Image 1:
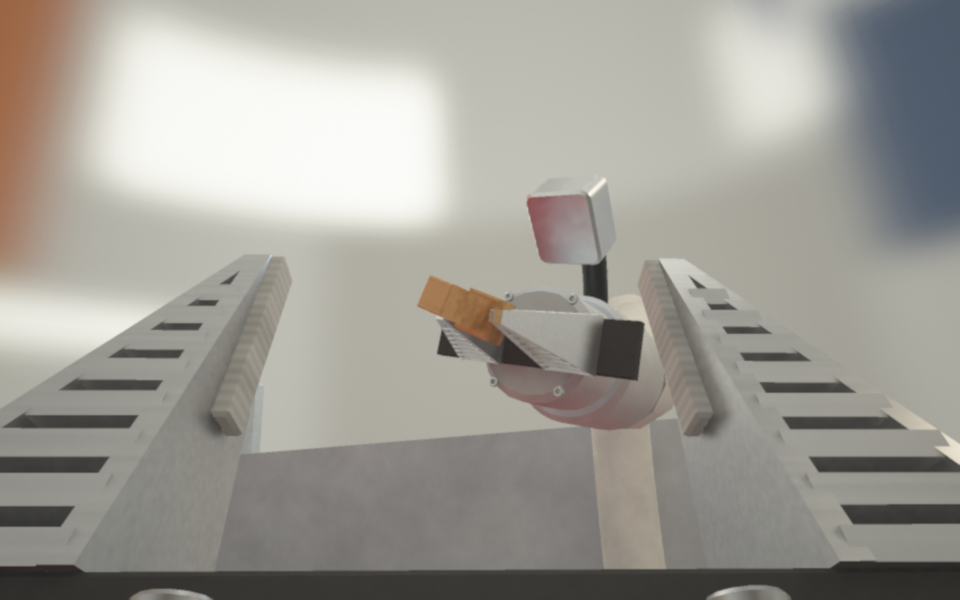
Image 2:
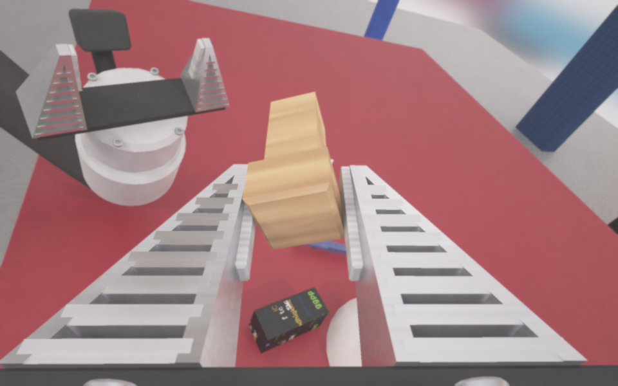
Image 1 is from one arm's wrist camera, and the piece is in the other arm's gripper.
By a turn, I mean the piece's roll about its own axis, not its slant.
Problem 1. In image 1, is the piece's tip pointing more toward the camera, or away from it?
Toward
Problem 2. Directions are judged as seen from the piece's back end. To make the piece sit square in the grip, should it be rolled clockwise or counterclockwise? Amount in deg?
Clockwise, 15°
